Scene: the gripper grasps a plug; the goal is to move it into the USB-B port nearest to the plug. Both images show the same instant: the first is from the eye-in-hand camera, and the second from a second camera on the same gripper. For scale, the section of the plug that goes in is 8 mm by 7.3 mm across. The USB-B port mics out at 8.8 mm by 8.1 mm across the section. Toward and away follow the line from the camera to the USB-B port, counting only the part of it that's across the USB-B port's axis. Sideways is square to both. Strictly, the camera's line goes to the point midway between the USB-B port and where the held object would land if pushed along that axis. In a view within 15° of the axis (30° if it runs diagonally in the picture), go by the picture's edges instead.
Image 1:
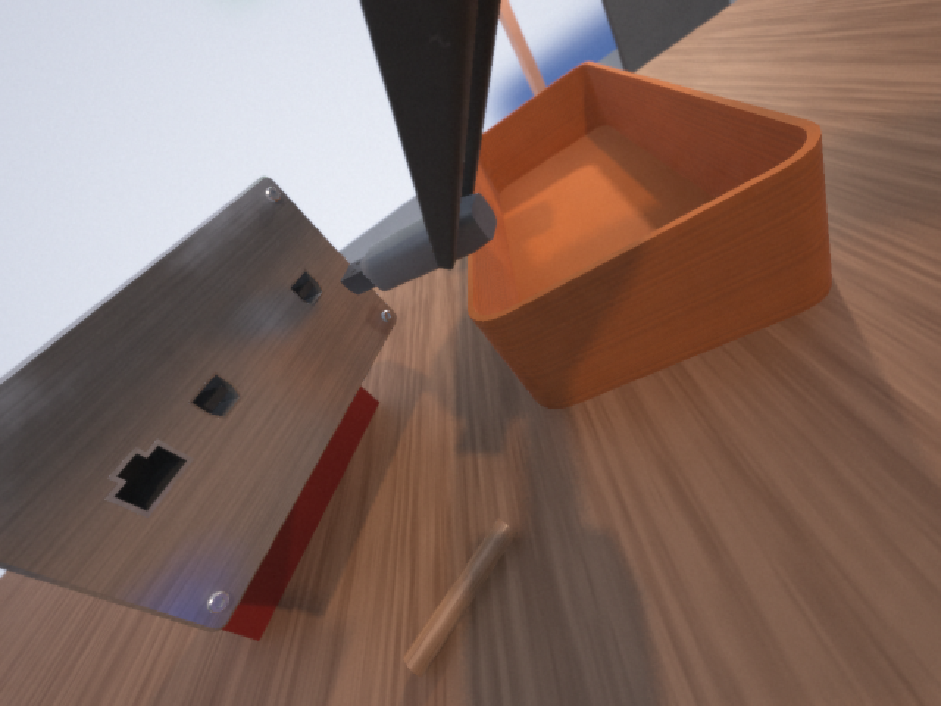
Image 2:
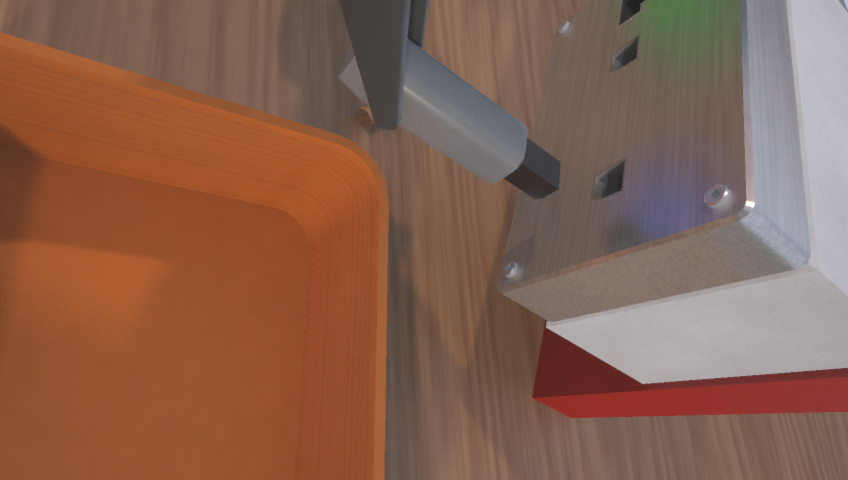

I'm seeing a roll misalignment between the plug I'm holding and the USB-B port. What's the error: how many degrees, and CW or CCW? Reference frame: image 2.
6° CCW

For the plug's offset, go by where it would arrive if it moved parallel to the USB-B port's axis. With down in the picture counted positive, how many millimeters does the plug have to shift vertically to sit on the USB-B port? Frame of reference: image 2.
-8 mm
